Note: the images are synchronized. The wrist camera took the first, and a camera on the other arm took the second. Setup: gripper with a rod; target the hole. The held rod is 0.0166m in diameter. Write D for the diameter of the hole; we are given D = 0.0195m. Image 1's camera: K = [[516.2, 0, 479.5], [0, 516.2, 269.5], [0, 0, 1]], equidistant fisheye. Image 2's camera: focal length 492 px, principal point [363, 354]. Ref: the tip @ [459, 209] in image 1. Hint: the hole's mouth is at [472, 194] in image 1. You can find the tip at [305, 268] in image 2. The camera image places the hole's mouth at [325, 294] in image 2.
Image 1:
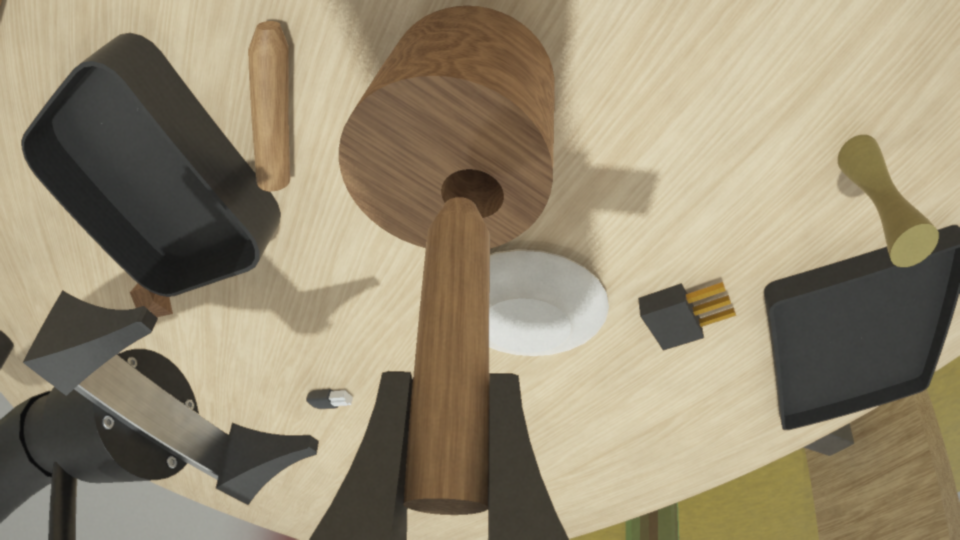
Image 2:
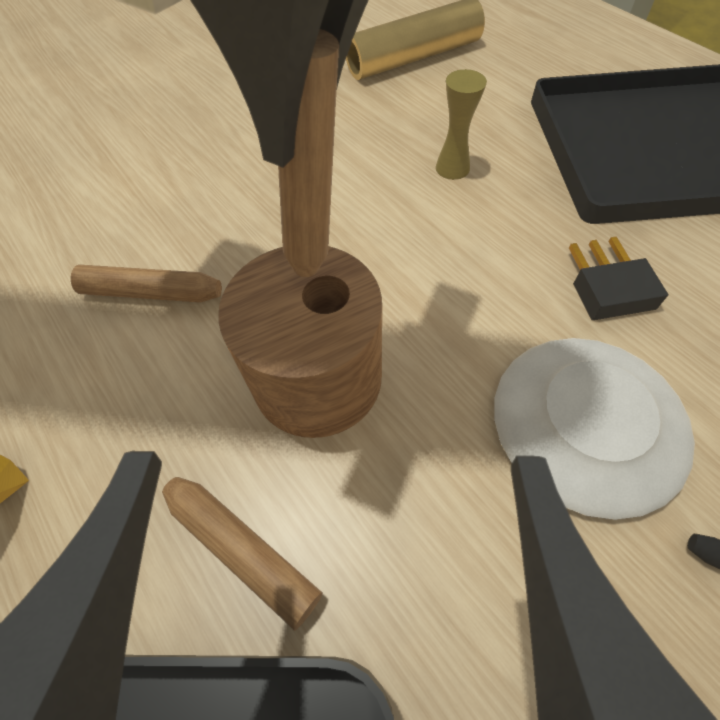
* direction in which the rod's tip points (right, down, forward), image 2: [-0.10, 0.56, 0.83]
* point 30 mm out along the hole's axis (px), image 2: [317, 242]

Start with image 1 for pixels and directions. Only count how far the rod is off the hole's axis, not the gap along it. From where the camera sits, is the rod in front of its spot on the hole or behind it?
in front

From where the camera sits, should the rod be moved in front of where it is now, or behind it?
behind
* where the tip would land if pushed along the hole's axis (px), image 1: [467, 177]
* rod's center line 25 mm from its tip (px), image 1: [456, 281]

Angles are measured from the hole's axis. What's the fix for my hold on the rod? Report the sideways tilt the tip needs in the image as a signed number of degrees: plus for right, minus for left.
7°

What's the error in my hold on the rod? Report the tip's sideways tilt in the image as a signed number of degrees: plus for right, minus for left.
-7°
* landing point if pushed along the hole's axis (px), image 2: [310, 291]

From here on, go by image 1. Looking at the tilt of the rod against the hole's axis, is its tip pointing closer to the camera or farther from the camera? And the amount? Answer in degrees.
4° closer
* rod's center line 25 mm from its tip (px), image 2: [305, 216]
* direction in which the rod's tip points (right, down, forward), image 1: [0.01, -0.79, 0.62]

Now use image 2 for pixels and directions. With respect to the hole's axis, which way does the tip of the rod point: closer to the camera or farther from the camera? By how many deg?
2° closer

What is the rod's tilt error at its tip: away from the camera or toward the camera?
The tip is off by 2° toward the camera.

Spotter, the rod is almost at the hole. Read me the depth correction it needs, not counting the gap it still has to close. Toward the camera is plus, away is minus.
+2.6 mm

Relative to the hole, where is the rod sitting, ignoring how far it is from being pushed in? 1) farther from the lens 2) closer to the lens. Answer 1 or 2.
1
